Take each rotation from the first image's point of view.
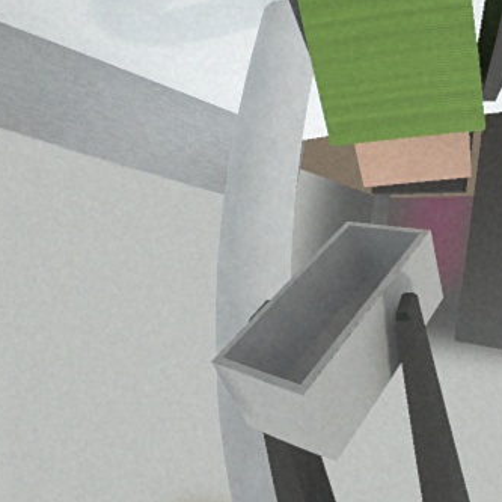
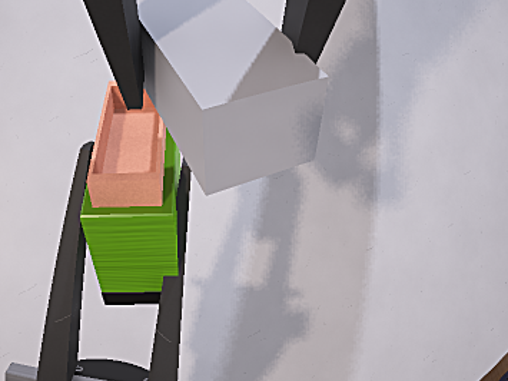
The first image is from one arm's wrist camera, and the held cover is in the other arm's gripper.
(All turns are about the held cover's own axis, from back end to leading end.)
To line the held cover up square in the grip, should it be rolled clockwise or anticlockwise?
Anticlockwise

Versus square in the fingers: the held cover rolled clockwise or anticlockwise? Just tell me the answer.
Clockwise
